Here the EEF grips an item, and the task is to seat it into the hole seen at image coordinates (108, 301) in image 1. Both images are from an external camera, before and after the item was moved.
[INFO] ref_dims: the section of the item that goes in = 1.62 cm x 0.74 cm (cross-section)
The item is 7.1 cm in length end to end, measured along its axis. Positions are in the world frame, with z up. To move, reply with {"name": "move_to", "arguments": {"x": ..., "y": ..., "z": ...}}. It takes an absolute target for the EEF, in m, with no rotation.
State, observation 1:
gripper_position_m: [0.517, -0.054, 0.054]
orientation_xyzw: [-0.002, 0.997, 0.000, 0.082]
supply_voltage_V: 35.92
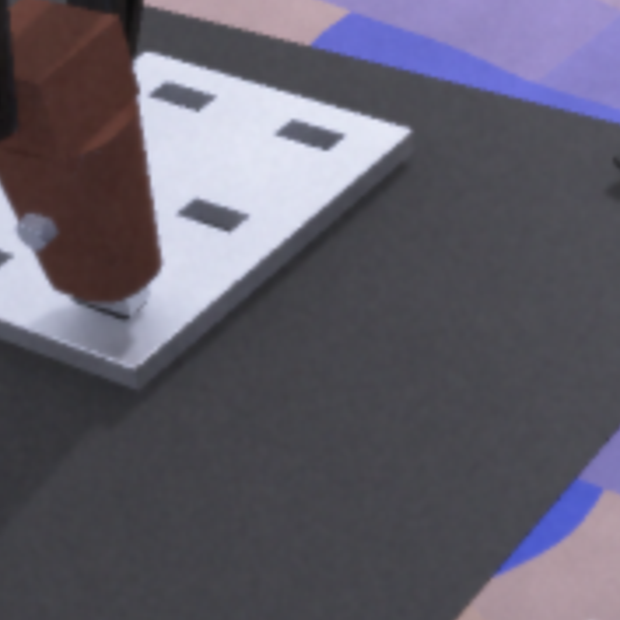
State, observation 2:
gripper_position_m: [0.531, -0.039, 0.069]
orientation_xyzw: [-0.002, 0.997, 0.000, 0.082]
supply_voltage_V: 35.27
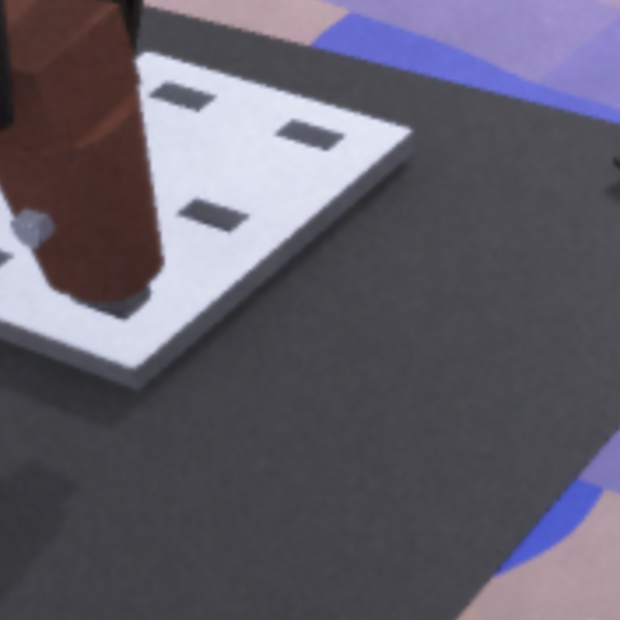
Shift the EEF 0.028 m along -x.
{"name": "move_to", "arguments": {"x": 0.503, "y": -0.039, "z": 0.069}}

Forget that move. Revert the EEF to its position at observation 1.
{"name": "move_to", "arguments": {"x": 0.517, "y": -0.054, "z": 0.054}}
